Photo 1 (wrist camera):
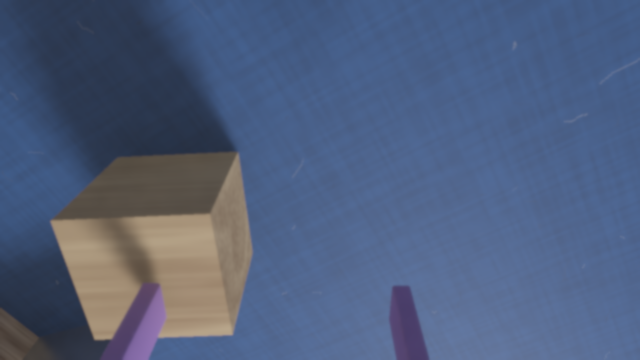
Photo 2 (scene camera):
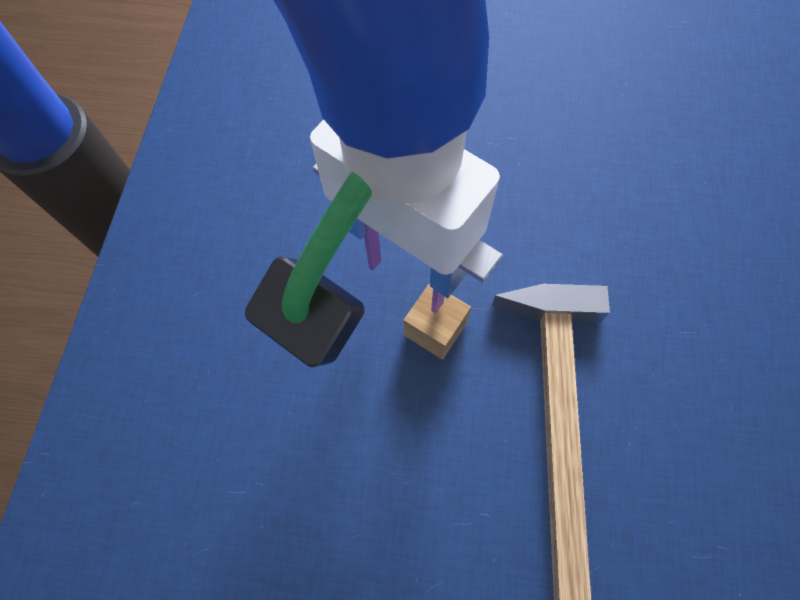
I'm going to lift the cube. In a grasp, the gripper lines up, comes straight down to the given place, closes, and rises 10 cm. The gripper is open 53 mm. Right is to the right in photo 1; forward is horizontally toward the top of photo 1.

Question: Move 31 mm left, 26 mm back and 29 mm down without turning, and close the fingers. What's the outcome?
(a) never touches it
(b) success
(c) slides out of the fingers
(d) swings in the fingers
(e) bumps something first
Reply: a

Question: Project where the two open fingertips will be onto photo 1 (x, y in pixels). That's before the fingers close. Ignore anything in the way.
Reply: (109, 299) and (273, 300)

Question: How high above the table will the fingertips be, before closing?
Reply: 9 mm

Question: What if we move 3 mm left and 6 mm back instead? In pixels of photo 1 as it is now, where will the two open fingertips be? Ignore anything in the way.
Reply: (154, 318) and (374, 320)

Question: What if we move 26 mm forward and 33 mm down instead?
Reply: (189, 145) and (380, 147)
